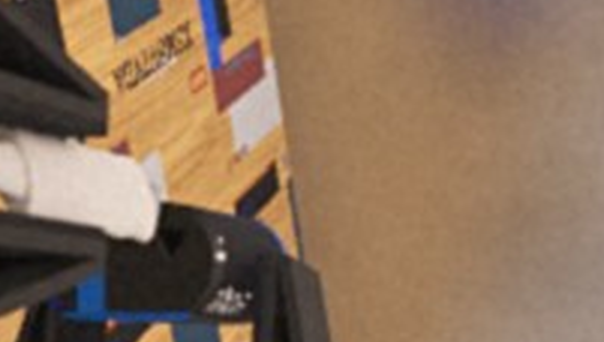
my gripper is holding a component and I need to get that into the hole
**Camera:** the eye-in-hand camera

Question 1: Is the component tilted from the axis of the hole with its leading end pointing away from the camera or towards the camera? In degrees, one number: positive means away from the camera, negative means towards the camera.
1
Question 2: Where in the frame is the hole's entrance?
(170, 239)
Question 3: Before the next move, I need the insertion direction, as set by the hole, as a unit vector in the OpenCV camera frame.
[0.33, -0.01, 0.94]
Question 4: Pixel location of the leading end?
(150, 202)
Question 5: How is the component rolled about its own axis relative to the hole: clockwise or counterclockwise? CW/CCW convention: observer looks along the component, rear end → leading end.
Counterclockwise
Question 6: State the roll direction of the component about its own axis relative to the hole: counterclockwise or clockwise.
Counterclockwise
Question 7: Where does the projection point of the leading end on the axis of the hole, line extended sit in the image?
(75, 223)
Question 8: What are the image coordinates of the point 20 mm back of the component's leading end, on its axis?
(74, 185)
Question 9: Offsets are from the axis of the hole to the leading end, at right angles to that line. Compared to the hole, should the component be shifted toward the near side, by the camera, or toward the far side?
Toward the far side, 9 mm.
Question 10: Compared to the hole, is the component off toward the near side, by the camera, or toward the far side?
Toward the near side, 9 mm.
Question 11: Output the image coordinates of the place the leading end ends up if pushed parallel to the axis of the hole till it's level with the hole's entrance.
(238, 220)
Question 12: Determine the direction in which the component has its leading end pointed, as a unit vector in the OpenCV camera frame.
[0.31, -0.01, 0.95]
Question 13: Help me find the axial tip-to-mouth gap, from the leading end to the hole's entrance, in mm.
28
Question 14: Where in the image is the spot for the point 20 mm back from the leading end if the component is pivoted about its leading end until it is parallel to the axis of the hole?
(71, 185)
